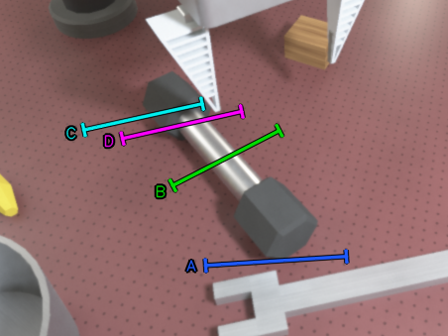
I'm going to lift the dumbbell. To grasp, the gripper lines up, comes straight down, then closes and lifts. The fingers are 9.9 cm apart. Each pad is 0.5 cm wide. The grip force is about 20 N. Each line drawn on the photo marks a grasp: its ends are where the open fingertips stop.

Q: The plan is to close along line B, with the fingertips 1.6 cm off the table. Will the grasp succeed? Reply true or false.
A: true
